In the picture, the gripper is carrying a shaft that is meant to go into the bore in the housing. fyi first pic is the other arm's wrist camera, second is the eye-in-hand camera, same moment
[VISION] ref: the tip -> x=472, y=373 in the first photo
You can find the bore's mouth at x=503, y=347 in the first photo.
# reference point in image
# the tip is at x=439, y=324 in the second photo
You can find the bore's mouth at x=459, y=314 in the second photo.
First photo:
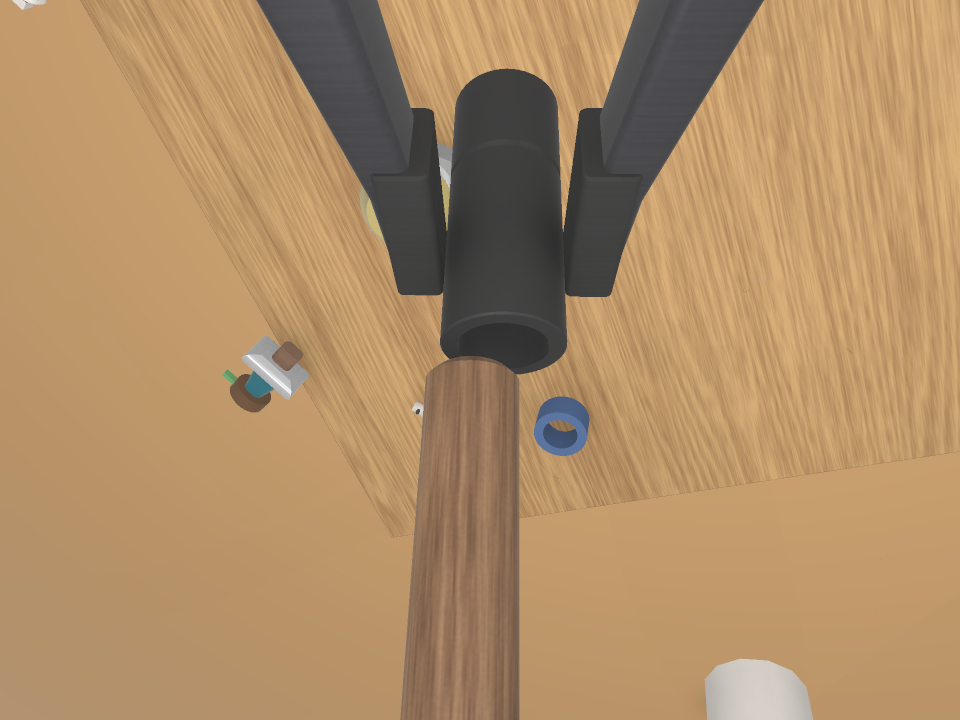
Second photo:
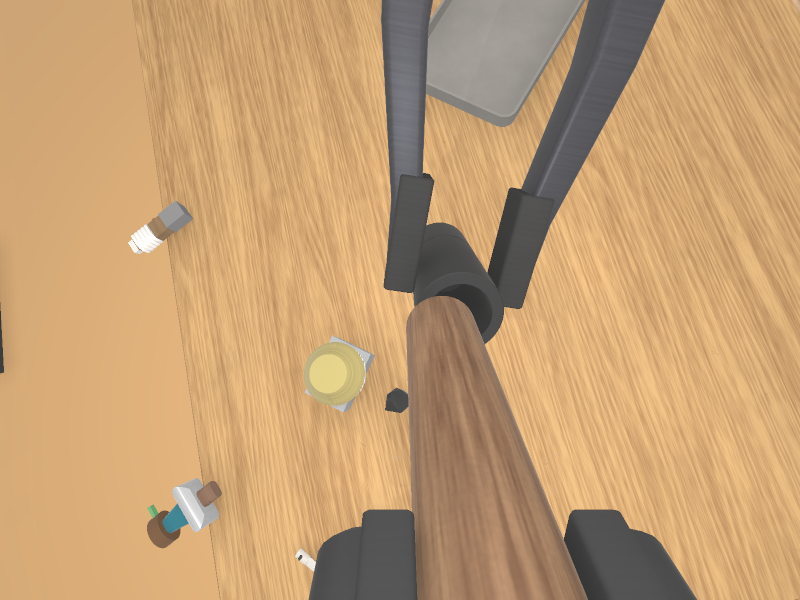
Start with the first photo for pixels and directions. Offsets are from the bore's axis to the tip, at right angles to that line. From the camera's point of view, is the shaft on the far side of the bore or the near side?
The far side

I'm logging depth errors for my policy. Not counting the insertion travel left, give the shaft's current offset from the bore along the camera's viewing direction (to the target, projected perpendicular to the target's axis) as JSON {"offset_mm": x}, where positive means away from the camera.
{"offset_mm": 2}
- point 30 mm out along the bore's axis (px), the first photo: x=501, y=488
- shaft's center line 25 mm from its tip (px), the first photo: x=468, y=492
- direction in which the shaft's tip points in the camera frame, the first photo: [0.03, -0.88, 0.47]
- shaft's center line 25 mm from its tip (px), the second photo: x=450, y=373
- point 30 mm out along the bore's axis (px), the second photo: x=478, y=370
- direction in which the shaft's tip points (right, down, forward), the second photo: [0.00, -0.39, 0.92]
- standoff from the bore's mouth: 5 mm
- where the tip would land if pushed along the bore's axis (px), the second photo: x=438, y=316
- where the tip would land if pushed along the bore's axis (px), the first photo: x=473, y=350
